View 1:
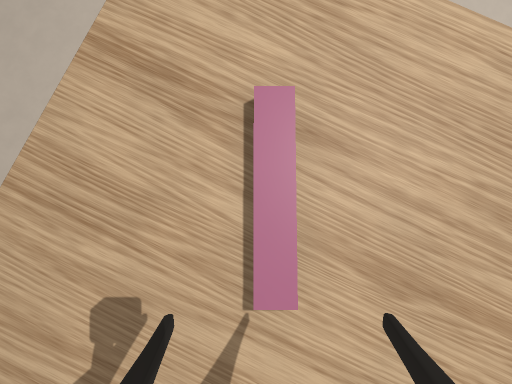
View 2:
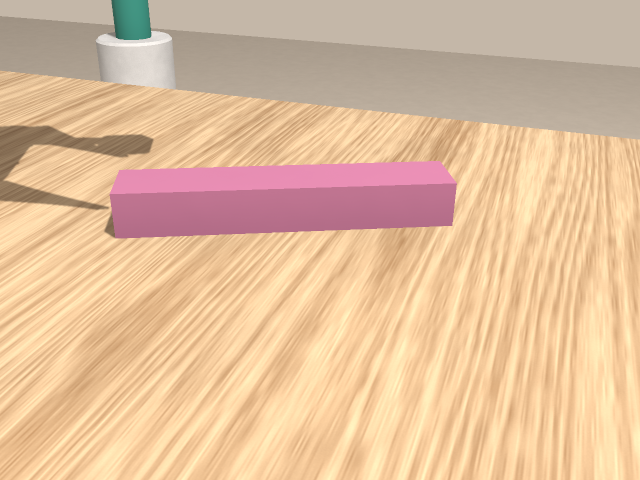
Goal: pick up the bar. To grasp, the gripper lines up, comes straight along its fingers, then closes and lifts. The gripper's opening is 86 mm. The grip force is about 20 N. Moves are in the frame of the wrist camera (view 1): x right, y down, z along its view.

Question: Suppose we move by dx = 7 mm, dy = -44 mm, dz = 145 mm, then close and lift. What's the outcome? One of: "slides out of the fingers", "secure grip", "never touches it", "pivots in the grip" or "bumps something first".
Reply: secure grip
